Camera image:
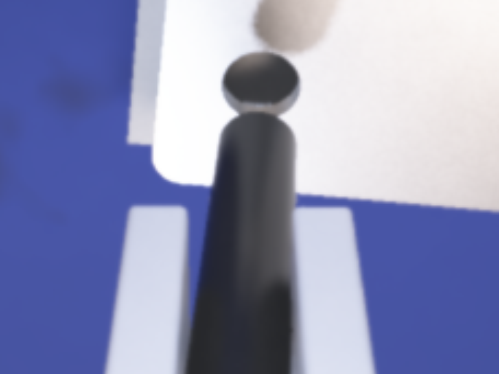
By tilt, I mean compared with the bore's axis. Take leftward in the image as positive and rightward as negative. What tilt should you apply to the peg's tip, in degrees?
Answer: 4°

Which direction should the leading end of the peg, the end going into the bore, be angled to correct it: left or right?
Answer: left

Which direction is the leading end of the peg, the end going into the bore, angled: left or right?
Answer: right

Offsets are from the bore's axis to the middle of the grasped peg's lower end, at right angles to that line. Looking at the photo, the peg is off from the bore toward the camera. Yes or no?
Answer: No

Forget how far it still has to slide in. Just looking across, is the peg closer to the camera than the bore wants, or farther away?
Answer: farther away

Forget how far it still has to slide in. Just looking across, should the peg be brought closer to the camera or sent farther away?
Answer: closer

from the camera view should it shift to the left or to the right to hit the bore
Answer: to the right
